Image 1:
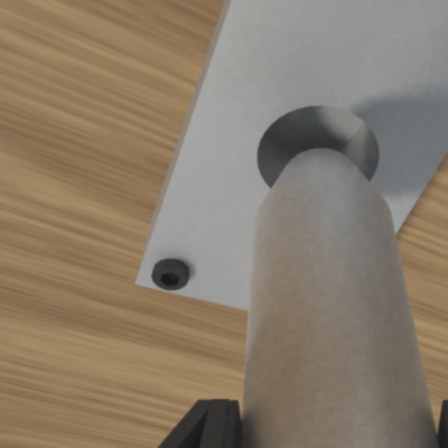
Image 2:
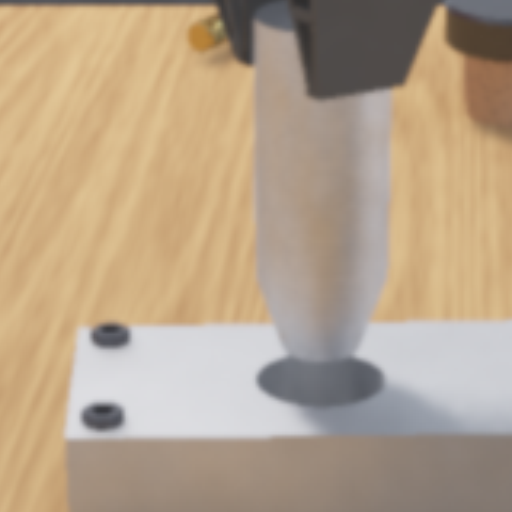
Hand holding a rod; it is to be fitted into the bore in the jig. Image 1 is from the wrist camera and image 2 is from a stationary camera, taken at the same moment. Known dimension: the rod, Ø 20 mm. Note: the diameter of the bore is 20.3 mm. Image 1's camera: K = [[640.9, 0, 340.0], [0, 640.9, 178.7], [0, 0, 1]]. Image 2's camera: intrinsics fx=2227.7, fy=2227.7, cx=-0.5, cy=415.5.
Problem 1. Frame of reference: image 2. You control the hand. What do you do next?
It's lined up and straight, so guide it straight in.
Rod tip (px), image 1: (319, 179)
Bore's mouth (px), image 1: (318, 158)
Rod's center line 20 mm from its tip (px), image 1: (326, 269)
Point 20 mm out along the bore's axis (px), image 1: (324, 240)
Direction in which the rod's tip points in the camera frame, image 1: [-0.07, -0.60, 0.80]
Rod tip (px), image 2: (320, 345)
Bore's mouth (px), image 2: (320, 379)
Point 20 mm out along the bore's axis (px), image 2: (321, 259)
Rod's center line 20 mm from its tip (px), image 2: (321, 224)
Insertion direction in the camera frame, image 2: [0.05, 0.90, 0.44]
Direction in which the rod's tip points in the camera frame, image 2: [0.05, 0.90, 0.44]
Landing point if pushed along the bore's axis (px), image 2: (320, 379)
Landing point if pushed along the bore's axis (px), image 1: (318, 158)
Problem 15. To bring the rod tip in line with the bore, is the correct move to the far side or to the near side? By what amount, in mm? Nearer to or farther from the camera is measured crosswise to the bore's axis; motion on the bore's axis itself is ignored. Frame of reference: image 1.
0.0 mm
